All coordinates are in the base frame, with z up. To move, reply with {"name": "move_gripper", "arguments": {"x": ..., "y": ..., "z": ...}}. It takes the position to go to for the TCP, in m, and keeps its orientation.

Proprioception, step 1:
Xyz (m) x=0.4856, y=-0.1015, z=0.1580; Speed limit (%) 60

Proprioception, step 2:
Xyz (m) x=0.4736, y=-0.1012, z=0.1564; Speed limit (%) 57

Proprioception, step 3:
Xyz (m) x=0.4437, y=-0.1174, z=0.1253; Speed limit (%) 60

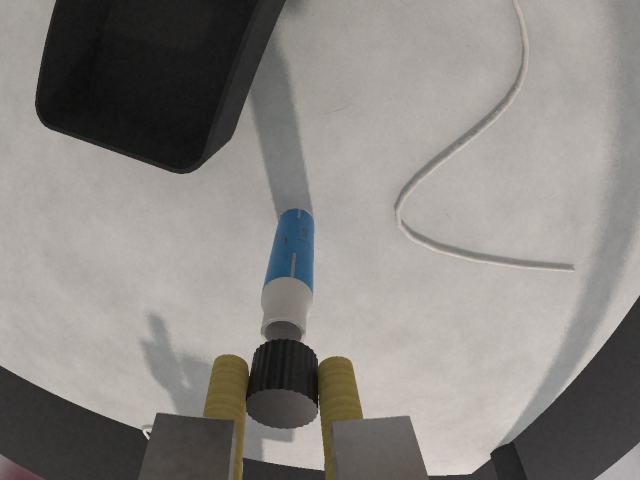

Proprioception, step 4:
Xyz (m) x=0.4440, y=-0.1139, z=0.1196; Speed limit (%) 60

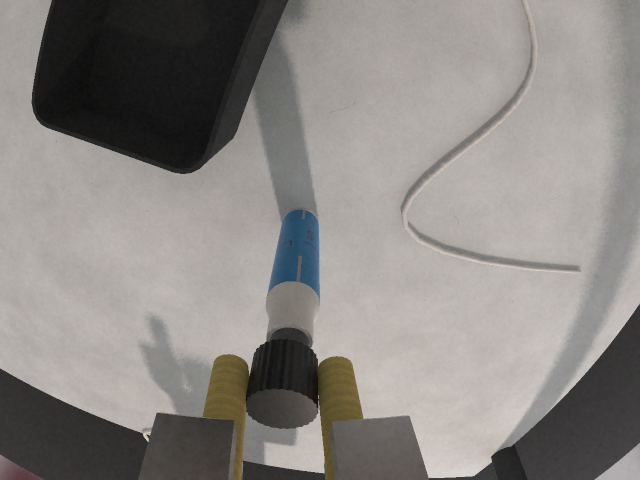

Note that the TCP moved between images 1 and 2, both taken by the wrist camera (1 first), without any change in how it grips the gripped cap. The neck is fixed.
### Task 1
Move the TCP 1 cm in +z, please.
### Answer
{"name": "move_gripper", "arguments": {"x": 0.4440, "y": -0.1139, "z": 0.1296}}
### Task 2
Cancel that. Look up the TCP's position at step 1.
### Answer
x=0.4856, y=-0.1015, z=0.1580
